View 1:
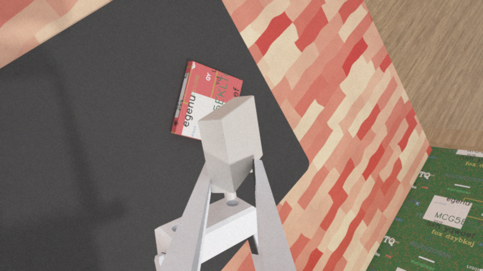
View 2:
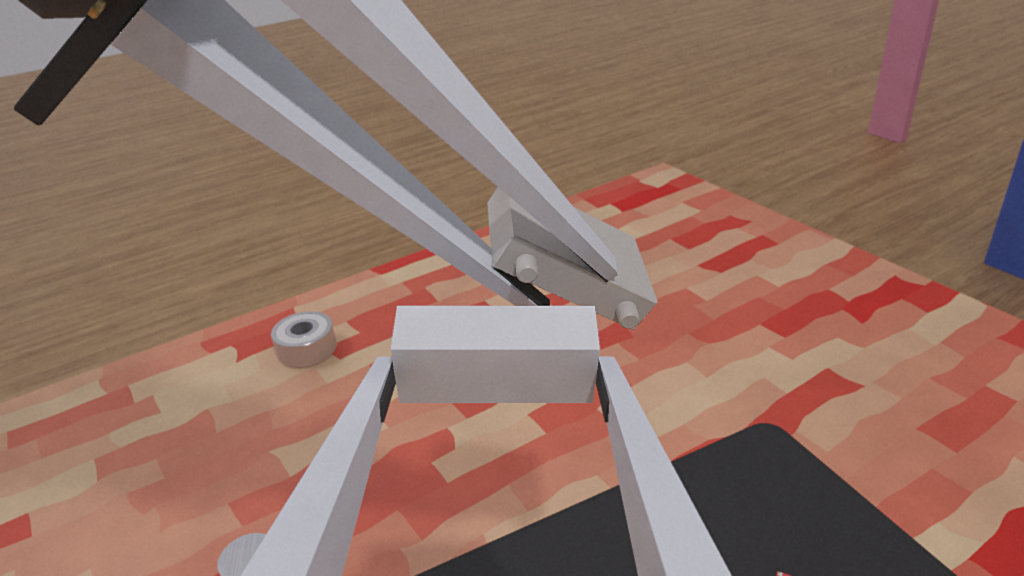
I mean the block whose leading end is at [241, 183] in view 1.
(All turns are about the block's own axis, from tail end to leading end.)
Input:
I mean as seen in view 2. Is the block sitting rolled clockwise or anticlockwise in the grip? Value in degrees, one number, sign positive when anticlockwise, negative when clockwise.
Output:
+19
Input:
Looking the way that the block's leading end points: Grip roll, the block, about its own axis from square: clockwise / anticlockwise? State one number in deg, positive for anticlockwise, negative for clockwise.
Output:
-19
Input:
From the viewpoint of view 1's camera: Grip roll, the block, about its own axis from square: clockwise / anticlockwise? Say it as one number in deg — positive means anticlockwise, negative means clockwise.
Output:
-19
